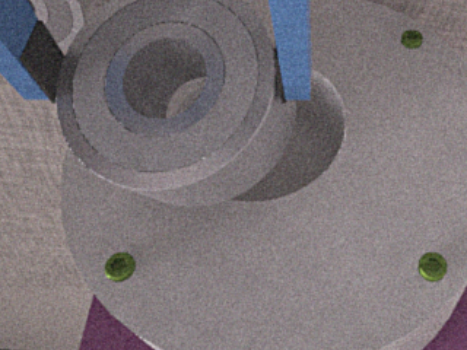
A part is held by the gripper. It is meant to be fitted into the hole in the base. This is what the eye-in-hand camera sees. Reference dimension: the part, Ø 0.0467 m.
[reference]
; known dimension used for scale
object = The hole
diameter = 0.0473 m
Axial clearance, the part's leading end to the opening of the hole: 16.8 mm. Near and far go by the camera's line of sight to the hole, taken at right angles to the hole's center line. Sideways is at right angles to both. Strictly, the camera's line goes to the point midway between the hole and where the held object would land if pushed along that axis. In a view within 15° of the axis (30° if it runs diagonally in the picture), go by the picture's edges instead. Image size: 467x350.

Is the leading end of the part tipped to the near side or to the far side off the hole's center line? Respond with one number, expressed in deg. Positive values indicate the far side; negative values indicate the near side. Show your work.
Leading end at (201, 110)
20 mm back along its center line: (168, 81)
If it were straight, that would be at (181, 56)
The difference has a component of 18.1 px to the near side
At about 3.48 px/mm, that's 18.1 / 3.48 = 5.2 mm
Its rear end leans asin(5.2 / 20) = 15° that way, so its leading end points to the far side
Final answer: +15

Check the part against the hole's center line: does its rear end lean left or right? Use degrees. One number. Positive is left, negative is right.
+11

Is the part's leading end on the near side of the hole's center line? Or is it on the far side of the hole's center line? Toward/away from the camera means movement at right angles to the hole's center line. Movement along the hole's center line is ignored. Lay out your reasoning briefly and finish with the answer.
Leading end at (201, 110), hole at (260, 123)
Gap along the axis ≈ 16.8 mm
Pushed straight in, it lands at (215, 147)
Its miss has a component of 10.7 px to the near side
Scale that way ≈ 2.98 px/mm
Offset = 10.7 / 2.98 = 3.6 mm
Final answer: Near side

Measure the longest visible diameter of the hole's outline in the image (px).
172 px

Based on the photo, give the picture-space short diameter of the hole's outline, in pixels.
138 px

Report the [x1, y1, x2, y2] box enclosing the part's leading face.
[109, 24, 295, 205]

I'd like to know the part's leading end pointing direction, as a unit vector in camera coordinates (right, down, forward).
[0.09, 0.29, 0.95]

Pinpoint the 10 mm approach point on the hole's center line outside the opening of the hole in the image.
(255, 101)
